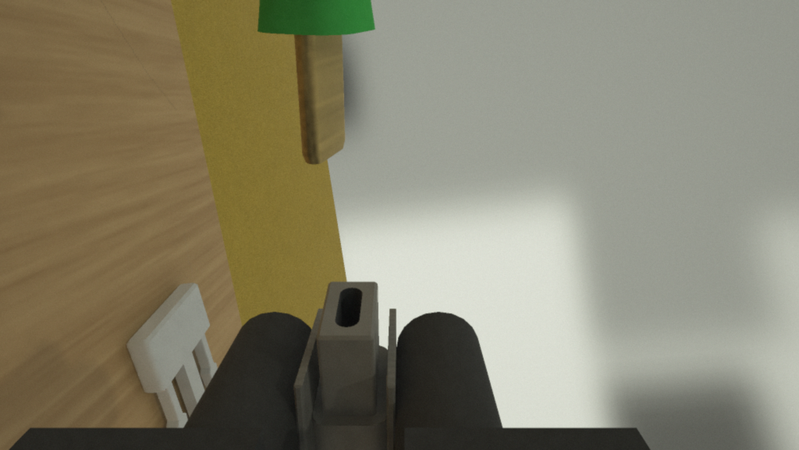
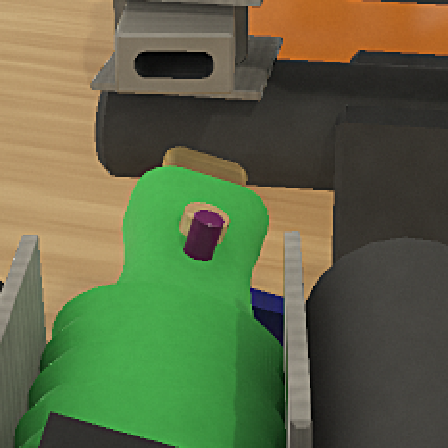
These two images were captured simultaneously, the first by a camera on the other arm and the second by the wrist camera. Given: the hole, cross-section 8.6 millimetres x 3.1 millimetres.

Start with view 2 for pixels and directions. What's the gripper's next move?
Roll the grasped fitting 17° anticlockwise, as seen from its rear end. Shift the grasped fitting 4.5 mm to the left. Then slide it straight in.

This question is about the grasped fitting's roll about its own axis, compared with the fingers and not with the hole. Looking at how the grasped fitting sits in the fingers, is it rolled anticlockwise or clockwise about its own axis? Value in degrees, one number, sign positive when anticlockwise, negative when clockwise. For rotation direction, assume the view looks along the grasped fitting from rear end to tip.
-18
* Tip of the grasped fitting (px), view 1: (325, 154)
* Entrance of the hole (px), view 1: (349, 306)
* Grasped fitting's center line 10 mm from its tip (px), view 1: (320, 52)
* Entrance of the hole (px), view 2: (174, 64)
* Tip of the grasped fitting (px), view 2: (206, 163)
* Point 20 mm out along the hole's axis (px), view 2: (159, 141)
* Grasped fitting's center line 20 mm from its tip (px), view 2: (187, 273)
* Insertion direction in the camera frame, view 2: [-0.03, -0.32, 0.95]
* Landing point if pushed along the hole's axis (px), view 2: (215, 74)
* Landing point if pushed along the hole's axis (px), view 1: (337, 327)

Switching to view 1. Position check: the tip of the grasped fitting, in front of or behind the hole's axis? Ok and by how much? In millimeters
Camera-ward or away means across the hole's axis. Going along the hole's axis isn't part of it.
4.2 mm in front

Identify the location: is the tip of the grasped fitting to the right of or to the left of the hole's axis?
Left

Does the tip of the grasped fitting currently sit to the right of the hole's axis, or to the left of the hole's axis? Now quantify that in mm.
1.7 mm left

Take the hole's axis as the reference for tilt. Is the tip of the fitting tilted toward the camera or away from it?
toward
